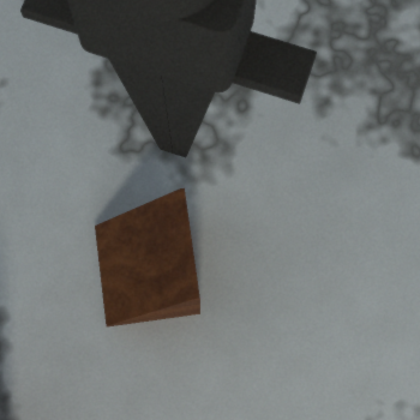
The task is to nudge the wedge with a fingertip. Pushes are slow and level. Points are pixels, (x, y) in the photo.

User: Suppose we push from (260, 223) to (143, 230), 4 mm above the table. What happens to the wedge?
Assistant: It slides, and turns counterclockwise by about 50° (seen from above).
